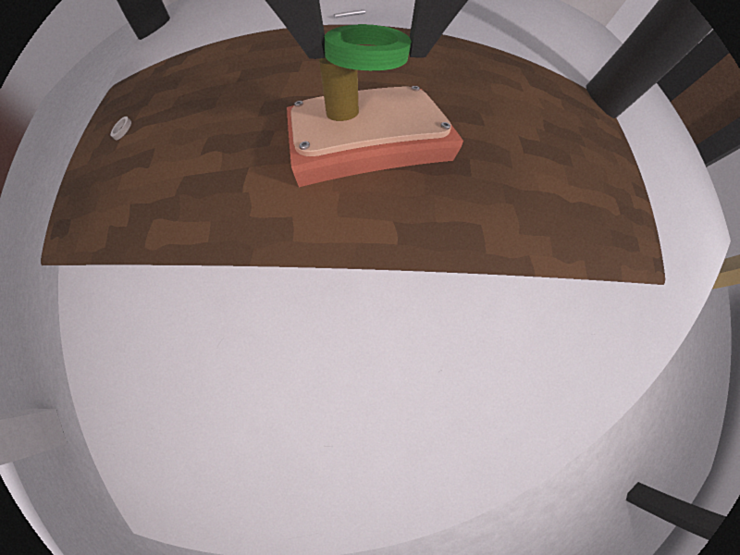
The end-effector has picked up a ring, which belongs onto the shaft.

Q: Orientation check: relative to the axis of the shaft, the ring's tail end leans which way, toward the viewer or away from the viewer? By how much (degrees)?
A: 6 degrees toward

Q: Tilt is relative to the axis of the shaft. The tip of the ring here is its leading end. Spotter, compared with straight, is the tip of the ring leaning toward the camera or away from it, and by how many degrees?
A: Away from the camera, 6°

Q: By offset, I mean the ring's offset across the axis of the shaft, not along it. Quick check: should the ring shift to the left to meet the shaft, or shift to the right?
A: It should shift to the left.

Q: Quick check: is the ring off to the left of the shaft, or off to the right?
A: It's off to the right.

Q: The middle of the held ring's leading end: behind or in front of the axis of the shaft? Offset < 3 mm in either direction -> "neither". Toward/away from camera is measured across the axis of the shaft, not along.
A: in front

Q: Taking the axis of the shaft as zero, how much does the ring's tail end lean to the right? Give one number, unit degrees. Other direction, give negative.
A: 4

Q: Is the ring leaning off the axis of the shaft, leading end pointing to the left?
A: yes

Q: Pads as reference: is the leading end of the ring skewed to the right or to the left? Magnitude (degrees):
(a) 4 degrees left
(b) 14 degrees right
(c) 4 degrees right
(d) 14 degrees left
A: a
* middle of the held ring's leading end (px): [366, 53]
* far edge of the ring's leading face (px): [364, 40]
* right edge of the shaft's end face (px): [357, 56]
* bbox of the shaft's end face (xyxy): [319, 52, 356, 64]
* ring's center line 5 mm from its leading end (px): [367, 44]
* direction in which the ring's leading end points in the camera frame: [-0.09, 0.28, 0.96]
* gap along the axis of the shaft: 4.7 mm
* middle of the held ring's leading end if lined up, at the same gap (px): [337, 49]
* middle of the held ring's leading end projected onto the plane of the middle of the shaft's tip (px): [366, 62]
